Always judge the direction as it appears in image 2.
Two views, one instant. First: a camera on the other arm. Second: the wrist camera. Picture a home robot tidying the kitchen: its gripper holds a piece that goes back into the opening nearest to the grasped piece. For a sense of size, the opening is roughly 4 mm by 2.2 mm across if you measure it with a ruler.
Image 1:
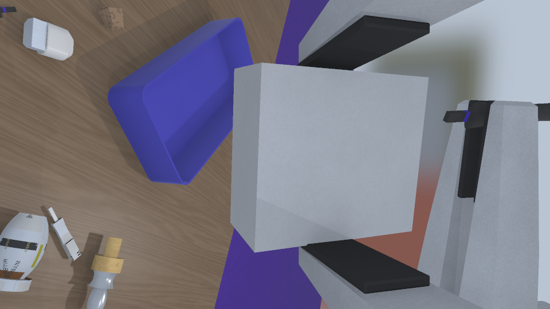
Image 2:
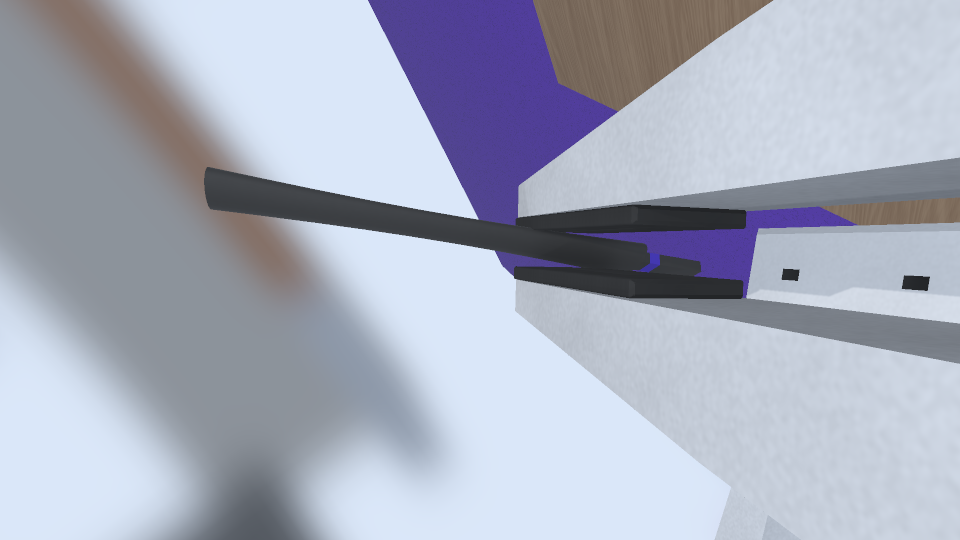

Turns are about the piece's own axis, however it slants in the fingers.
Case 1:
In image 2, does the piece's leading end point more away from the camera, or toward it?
away
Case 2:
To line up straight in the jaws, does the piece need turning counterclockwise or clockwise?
clockwise
